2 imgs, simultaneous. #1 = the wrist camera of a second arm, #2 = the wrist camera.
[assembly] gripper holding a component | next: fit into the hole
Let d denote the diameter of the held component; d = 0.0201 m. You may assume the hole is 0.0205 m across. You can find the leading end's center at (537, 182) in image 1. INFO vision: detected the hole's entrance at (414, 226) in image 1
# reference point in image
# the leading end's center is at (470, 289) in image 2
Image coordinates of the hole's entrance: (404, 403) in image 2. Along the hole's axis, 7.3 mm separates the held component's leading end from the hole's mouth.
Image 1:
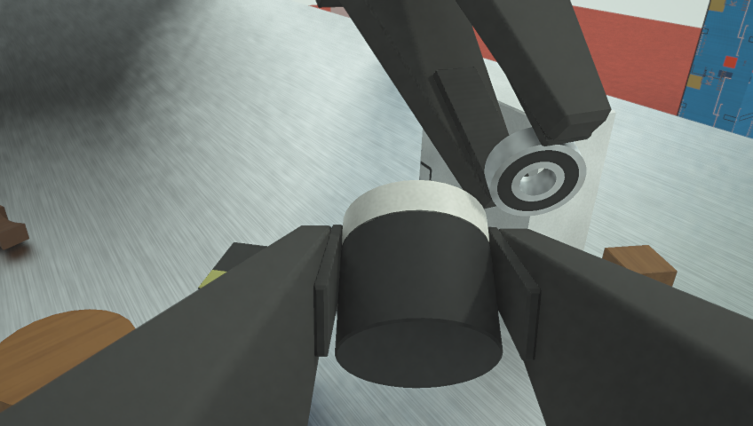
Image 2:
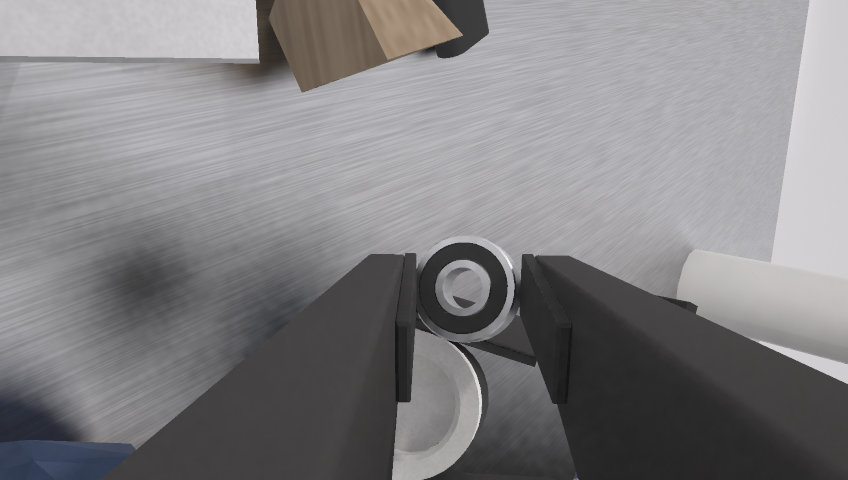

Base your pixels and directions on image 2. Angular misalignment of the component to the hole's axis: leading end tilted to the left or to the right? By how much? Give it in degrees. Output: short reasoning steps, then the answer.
Leading end at (470, 289)
10 mm back along its center line: (456, 286)
If it were straight, that would be at (465, 284)
The difference has a component of 8.8 px to the left
At about 5.56 px/mm, that's 8.8 / 5.56 = 1.6 mm
Its back end leans asin(1.6 / 10) = 9° that way, so its leading end points to the right
=> 9° right
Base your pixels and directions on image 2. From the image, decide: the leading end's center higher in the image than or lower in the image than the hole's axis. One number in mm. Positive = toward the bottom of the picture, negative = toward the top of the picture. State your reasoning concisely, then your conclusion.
Leading end at (470, 289), hole at (404, 403)
Gap along the axis ≈ 7.3 mm
Pushed straight in, it lands at (473, 293)
Its miss has a component of 110.0 px toward the top of the picture
Scale that way ≈ 4.95 px/mm
Offset = 110.0 / 4.95 = 22.2 mm
=> -22.2
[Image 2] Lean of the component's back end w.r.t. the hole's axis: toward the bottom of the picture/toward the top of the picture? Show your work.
Leading end at (470, 289)
10 mm back along its center line: (456, 286)
If it were straight, that would be at (465, 284)
The difference has a component of 2.0 px toward the bottom of the picture
At about 5.55 px/mm, that's 2.0 / 5.55 = 0.4 mm
Its back end leans asin(0.4 / 10) = 2° that way, so its leading end points toward the top of the picture
=> down
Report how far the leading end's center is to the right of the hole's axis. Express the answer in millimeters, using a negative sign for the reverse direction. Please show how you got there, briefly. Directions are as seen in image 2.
Leading end at (470, 289), hole at (404, 403)
Gap along the axis ≈ 7.3 mm
Pushed straight in, it lands at (473, 293)
Its miss has a component of 69.6 px to the right
Scale that way ≈ 4.85 px/mm
Offset = 69.6 / 4.85 = 14.4 mm
=> +14.4
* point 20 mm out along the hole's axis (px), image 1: (412, 157)
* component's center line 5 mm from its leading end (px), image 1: (531, 166)
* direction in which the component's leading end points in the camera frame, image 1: [0.07, 0.71, -0.70]
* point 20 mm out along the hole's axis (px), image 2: (382, 411)
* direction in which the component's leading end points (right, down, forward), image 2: [0.32, 0.12, 0.94]
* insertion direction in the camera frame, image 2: [0.17, 0.16, 0.97]
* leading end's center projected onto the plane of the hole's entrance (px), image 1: (543, 209)
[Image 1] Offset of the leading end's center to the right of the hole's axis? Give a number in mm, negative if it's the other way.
+26.4
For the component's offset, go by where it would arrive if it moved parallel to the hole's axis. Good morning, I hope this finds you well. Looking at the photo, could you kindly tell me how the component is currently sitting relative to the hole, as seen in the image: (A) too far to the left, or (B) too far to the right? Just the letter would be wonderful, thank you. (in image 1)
B
